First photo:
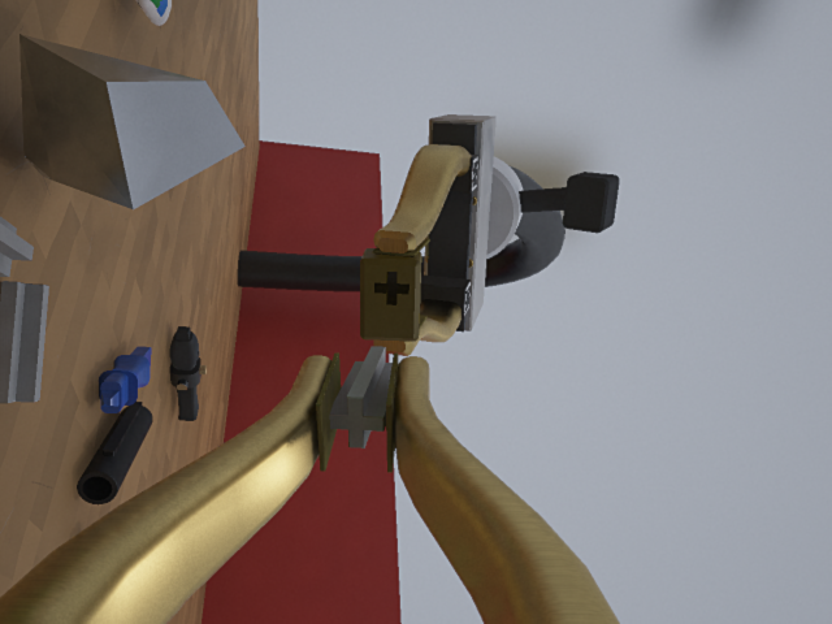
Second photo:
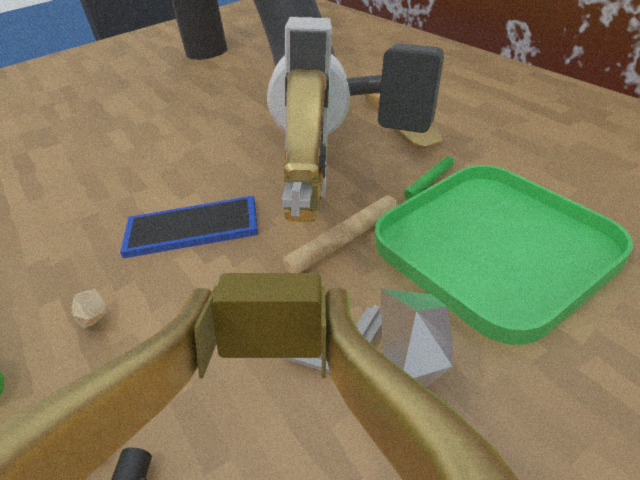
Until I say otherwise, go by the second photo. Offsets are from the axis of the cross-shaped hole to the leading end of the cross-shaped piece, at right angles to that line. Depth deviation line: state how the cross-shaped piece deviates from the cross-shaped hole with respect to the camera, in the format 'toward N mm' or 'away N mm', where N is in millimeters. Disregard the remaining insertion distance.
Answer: toward 0.7 mm
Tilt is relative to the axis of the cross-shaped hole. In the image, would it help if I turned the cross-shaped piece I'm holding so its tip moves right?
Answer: Yes
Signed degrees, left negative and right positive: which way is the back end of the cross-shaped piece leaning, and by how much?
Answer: +2°
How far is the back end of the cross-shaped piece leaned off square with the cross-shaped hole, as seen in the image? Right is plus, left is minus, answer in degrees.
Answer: 2°
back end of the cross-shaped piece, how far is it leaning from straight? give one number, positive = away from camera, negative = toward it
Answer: +5°
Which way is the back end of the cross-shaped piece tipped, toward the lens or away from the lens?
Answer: Away from the lens
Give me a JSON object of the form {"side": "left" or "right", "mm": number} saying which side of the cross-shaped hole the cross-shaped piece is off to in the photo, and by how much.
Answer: {"side": "left", "mm": 0.7}
